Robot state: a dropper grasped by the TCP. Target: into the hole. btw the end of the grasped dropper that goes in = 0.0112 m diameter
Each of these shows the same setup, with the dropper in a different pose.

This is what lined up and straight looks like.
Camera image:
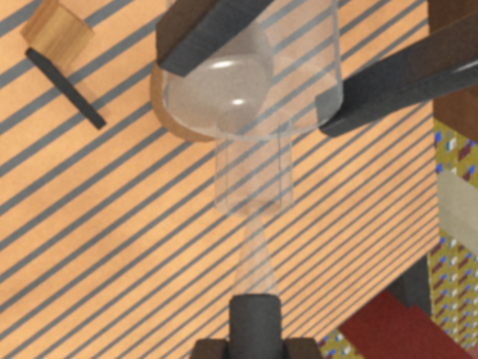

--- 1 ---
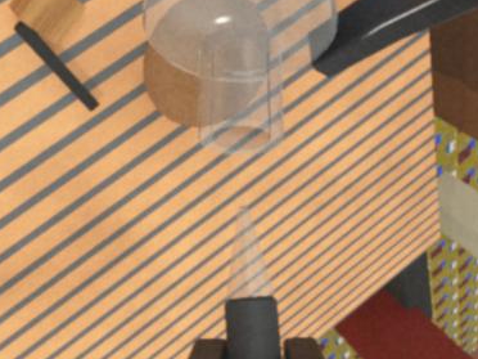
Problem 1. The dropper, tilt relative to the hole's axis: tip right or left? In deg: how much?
4 degrees left

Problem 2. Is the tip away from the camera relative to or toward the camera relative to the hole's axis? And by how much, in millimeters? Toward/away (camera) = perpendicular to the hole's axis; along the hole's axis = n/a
11 mm away

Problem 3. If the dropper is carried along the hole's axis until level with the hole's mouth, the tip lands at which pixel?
[242, 157]

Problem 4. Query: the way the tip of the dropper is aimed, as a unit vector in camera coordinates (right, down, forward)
[-0.08, -0.98, 0.18]

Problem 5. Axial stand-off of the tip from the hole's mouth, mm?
13 mm

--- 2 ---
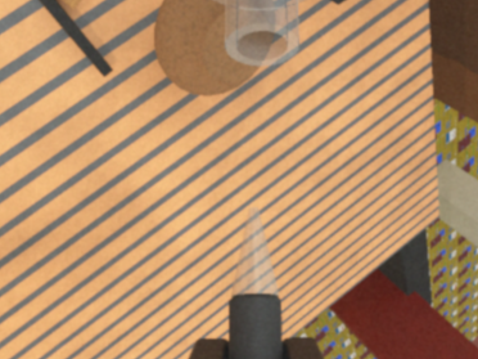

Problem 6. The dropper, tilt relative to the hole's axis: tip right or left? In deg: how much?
0 degrees

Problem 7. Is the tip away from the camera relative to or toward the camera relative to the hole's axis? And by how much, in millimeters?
3 mm away

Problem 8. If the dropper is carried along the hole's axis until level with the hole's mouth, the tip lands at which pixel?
[251, 53]

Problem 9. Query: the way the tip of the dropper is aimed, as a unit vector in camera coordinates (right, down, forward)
[-0.01, -0.96, 0.26]

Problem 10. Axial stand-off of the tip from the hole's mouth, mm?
42 mm

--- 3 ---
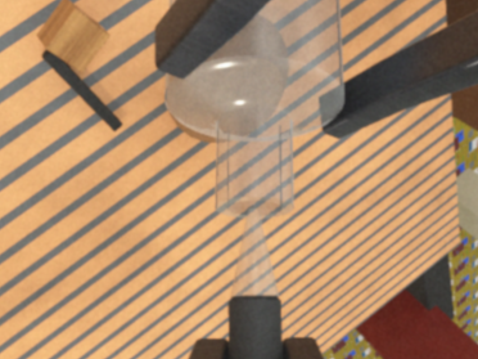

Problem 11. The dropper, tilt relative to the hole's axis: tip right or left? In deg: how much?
1 degree left

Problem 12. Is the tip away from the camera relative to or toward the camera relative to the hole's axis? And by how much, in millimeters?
2 mm toward

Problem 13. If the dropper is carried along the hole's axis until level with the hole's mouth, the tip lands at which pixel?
[253, 206]

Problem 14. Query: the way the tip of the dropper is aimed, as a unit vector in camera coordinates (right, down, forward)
[-0.02, -0.98, 0.22]

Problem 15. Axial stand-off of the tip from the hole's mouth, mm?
0 mm

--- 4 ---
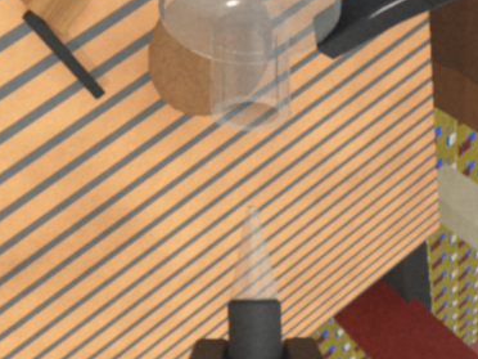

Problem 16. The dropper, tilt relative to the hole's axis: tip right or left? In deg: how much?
1 degree left

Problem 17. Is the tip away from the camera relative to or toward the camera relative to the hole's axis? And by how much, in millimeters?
2 mm away

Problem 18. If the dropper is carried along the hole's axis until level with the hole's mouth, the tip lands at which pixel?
[250, 118]

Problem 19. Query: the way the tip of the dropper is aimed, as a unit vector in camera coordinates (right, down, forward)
[-0.03, -0.99, 0.11]

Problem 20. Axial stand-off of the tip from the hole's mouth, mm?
22 mm
